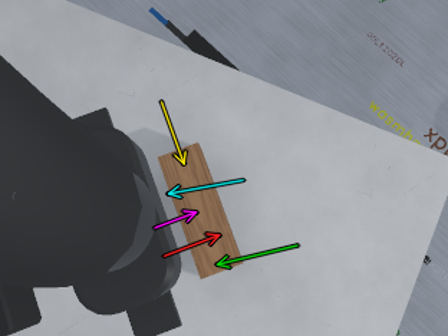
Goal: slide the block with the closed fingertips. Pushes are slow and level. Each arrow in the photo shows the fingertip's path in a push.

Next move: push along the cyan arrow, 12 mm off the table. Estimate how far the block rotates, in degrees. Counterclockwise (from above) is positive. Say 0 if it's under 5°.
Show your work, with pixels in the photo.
The push goes from [243, 180] to [168, 193].
In the photo, it goes mostly left.
The center of mass is at [201, 210].
The push's line passes above the center of mass.
Pushing left, above the center of mass, turns it counterclockwise.
Answer: 47
